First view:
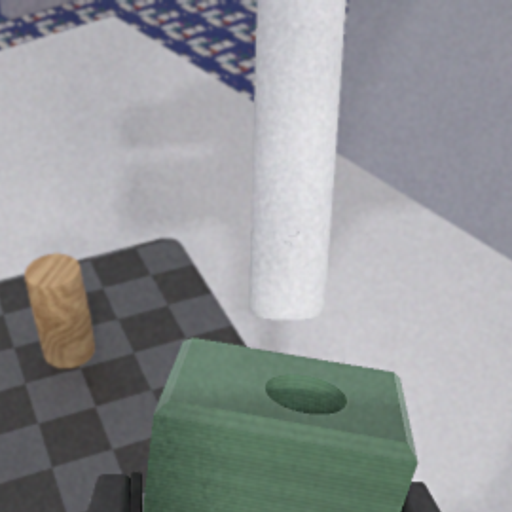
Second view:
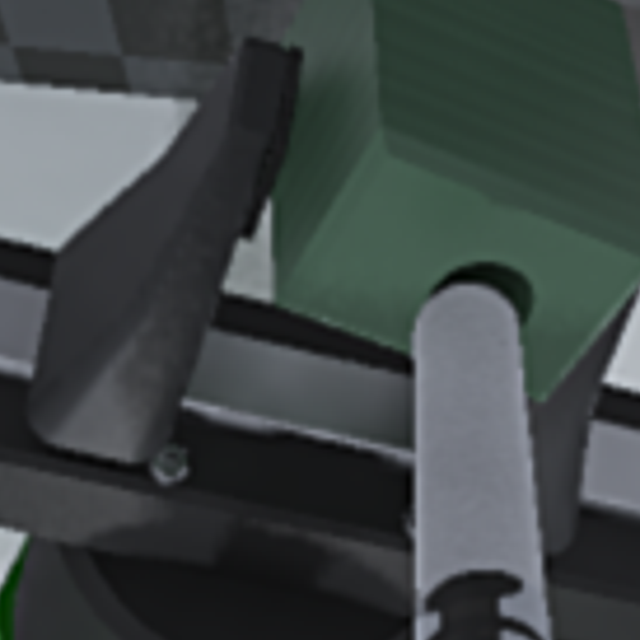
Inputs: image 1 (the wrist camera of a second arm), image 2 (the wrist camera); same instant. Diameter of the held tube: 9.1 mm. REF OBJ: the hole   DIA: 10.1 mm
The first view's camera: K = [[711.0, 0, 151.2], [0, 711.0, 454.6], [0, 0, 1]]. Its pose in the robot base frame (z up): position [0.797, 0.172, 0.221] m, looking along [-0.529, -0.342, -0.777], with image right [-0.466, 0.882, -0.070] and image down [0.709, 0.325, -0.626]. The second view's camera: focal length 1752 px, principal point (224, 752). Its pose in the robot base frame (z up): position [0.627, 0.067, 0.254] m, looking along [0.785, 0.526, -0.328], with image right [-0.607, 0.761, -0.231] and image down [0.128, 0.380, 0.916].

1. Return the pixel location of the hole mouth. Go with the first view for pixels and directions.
(305, 393)

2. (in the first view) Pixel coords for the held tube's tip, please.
(286, 313)

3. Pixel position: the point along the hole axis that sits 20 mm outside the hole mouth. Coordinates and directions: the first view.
(344, 231)

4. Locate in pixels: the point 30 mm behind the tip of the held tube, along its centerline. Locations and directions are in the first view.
(299, 28)

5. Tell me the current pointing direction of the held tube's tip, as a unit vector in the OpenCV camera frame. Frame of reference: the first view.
[0.02, 0.93, 0.37]

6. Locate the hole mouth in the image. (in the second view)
(480, 304)

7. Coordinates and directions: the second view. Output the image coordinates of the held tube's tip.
(465, 327)

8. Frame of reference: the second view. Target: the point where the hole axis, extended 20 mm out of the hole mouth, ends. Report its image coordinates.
(497, 458)

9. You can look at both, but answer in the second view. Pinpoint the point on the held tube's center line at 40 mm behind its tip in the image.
(480, 596)

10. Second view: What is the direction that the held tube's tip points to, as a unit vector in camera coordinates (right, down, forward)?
[0.08, -0.67, 0.74]

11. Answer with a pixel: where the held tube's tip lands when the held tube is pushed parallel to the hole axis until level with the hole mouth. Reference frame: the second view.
(459, 263)

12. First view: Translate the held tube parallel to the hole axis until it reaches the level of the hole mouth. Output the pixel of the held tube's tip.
(273, 376)

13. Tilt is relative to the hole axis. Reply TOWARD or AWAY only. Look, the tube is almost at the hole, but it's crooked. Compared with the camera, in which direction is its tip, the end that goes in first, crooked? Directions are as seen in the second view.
AWAY

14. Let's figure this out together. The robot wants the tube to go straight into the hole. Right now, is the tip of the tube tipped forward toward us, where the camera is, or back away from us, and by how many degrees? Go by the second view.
Back away from us, 13 degrees.

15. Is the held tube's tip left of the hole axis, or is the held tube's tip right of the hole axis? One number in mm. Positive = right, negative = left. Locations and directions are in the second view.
-1.5

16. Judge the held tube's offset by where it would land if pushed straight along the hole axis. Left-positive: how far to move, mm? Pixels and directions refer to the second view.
-1.5 mm

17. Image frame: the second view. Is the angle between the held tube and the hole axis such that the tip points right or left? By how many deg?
Right, 1°

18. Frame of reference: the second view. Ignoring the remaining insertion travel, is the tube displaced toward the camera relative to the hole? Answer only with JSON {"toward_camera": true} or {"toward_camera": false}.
{"toward_camera": true}

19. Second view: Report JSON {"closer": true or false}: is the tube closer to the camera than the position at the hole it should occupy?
{"closer": true}

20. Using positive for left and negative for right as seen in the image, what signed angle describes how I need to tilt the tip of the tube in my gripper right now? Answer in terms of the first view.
9°
